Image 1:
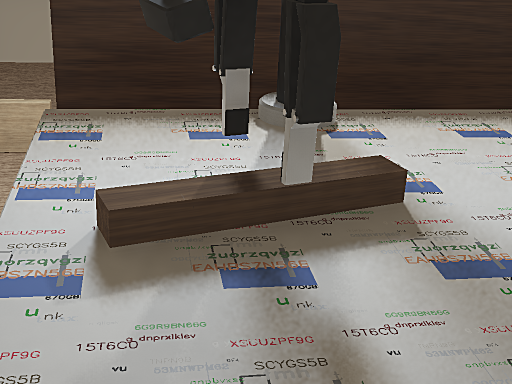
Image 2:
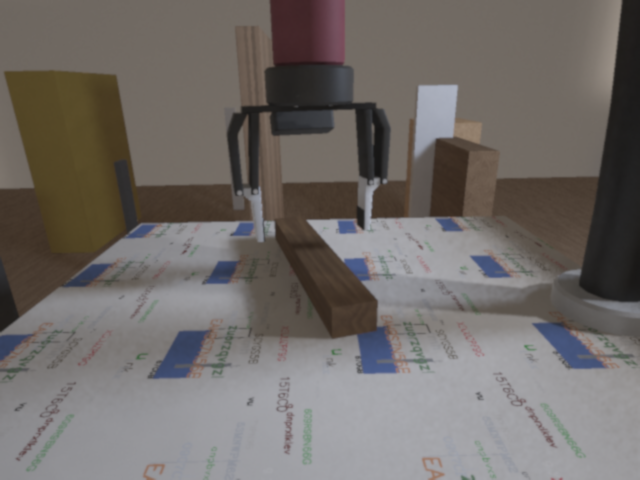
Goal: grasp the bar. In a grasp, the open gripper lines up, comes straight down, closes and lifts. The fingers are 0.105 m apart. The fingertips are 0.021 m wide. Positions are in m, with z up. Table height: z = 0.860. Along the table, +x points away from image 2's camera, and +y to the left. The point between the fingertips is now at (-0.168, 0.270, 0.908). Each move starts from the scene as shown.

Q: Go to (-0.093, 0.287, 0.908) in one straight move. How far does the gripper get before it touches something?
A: All the way

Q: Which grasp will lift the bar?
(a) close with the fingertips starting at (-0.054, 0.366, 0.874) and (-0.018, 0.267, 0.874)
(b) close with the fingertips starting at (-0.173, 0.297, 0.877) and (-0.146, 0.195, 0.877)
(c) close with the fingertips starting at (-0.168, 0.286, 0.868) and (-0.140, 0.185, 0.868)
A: (b)

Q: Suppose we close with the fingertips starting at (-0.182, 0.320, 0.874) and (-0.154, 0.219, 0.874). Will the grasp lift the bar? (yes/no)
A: yes

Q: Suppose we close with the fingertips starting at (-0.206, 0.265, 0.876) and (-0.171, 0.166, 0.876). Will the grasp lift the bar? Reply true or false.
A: false
